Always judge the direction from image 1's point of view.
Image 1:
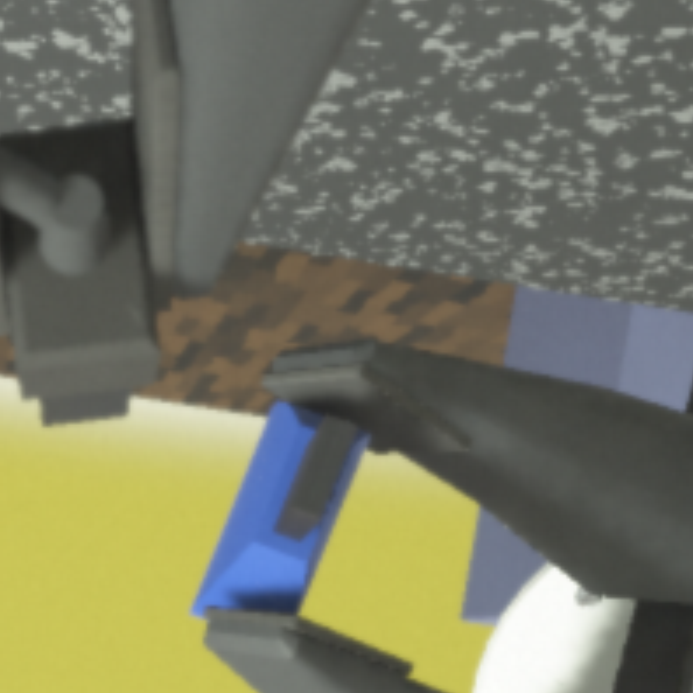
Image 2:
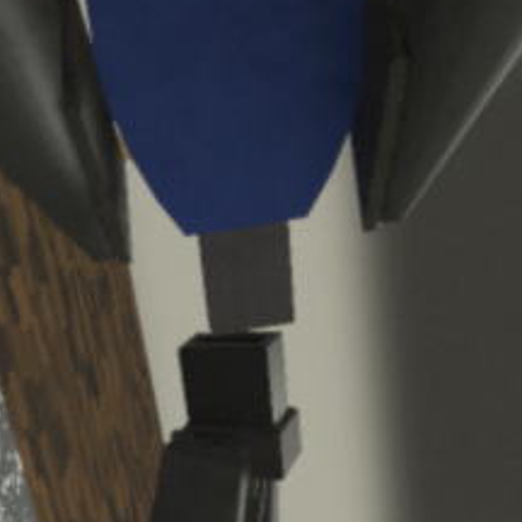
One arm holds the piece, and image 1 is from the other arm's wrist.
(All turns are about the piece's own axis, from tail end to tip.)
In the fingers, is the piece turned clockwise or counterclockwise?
clockwise
